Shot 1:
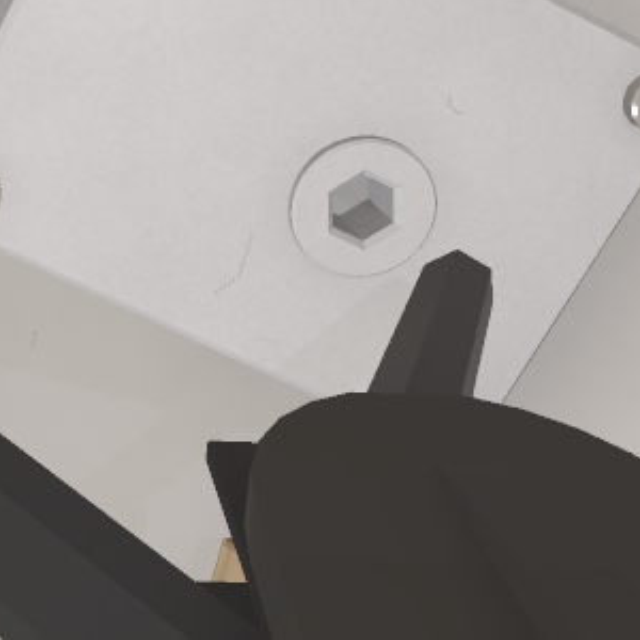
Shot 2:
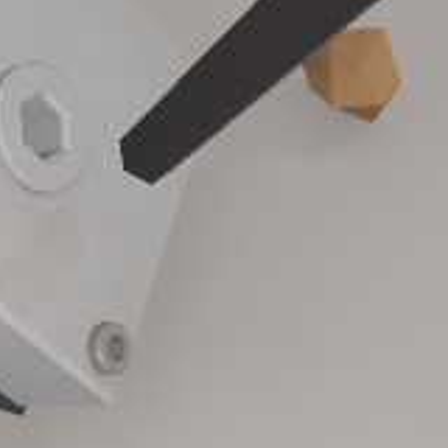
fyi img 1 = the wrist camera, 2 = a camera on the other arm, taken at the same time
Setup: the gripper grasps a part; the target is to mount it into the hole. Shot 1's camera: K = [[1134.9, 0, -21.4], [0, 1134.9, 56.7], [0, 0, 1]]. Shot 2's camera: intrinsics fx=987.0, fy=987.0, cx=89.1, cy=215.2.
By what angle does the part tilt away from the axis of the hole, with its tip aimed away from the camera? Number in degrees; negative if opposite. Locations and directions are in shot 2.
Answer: +25

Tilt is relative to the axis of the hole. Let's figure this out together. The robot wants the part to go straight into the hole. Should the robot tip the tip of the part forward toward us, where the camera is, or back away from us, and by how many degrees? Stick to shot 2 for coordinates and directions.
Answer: Forward toward us, 25 degrees.

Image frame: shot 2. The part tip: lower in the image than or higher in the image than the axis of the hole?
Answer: Lower

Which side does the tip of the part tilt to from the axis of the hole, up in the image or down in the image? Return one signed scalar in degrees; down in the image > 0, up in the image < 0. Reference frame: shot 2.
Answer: +15

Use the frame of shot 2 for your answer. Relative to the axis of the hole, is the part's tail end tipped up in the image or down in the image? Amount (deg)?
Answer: Up, 15°

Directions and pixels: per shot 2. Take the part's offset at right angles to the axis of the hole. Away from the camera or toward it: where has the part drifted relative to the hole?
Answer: Away from it

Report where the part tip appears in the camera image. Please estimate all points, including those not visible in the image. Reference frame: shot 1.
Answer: (458, 283)

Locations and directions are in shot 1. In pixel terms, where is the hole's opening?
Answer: (365, 210)

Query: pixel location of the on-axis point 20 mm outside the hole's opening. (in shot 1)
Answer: (435, 280)

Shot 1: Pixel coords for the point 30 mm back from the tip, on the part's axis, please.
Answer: (426, 379)

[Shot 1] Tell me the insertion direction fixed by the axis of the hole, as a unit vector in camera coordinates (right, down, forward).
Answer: [-0.01, -0.21, 0.98]

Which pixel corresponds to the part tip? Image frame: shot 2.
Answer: (145, 156)

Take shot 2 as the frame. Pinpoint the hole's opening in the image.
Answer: (46, 126)

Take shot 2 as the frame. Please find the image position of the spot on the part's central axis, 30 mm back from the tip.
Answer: (260, 50)

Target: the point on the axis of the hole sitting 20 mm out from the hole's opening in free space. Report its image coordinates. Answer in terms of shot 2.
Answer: (170, 93)

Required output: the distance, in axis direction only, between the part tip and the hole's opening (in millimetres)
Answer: 11 mm

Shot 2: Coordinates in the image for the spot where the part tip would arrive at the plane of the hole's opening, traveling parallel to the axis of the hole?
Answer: (81, 170)

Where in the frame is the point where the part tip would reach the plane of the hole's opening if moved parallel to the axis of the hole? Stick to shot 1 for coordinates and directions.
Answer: (419, 245)

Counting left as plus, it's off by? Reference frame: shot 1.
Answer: -7 mm

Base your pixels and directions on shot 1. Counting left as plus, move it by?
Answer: 7 mm
